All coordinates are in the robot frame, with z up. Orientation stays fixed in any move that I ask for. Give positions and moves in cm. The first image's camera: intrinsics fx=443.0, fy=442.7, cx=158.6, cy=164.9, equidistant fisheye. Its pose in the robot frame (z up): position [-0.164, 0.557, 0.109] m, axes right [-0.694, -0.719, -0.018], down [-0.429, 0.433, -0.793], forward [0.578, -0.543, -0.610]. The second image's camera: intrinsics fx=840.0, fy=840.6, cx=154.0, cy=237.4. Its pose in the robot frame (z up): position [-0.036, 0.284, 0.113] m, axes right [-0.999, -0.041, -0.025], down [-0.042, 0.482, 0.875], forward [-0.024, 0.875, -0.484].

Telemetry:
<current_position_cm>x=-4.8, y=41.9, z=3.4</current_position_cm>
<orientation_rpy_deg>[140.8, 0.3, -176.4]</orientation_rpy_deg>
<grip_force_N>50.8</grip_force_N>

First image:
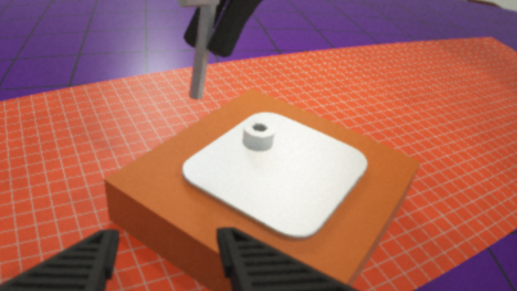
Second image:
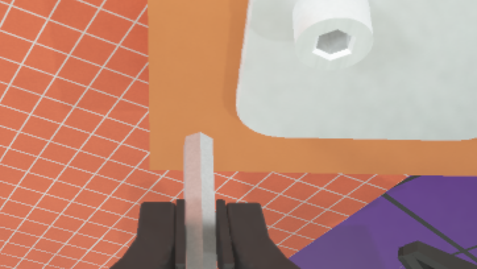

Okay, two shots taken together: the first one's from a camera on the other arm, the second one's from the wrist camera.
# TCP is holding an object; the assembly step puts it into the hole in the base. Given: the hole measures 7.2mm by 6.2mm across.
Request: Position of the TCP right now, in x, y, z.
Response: x=-4.8, y=41.9, z=3.4
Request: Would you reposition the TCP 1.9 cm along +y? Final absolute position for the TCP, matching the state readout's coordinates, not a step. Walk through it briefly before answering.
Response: Now at x=-4.8, y=41.9, z=3.4
Move by x=0.0, y=1.9, z=0.0
x: -4.8 + 0.0 = -4.8
y: 41.9 + 1.9 = 43.8
z: 3.4 + 0.0 = 3.4
Answer: x=-4.8, y=43.8, z=3.4
